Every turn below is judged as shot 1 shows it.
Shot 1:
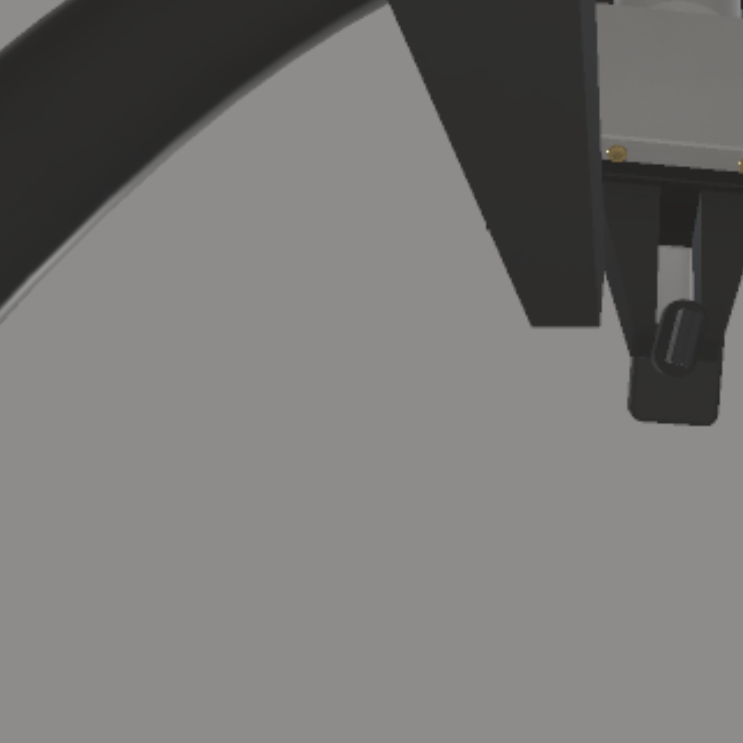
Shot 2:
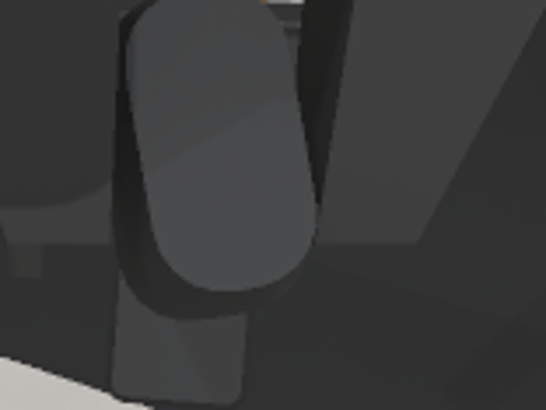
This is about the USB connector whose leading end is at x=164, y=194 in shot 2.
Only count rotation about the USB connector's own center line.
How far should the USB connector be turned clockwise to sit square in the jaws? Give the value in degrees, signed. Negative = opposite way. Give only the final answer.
-10
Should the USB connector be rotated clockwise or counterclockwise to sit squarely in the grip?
counterclockwise
